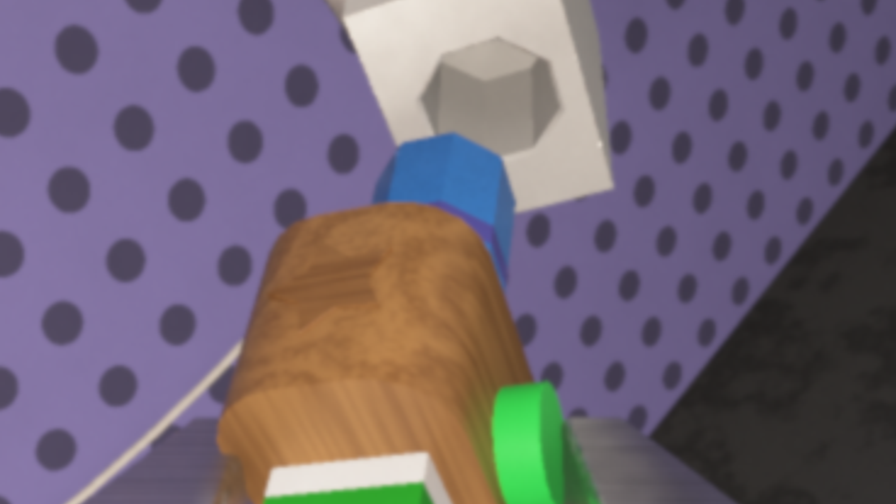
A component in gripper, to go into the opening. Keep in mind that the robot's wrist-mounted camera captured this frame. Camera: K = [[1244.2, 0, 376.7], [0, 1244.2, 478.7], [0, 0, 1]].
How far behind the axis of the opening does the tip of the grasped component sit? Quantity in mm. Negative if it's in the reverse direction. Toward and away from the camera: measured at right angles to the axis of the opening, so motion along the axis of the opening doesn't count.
2.0
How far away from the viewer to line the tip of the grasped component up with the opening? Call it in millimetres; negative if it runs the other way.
-2.0
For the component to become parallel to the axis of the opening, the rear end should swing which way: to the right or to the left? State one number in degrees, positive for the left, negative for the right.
-5
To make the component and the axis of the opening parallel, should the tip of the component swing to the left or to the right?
Left
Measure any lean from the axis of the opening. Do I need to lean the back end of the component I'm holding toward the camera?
Yes.
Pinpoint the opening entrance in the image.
(490, 105)
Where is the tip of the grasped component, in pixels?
(446, 187)
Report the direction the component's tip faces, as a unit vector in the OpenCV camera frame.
[0.15, -0.78, 0.61]
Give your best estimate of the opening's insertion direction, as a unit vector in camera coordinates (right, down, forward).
[0.06, -0.76, 0.64]
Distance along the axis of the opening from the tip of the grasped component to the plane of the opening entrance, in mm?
16.7 mm
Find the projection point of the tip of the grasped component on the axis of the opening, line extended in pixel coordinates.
(489, 175)
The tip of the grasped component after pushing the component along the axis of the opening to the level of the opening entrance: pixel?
(449, 117)
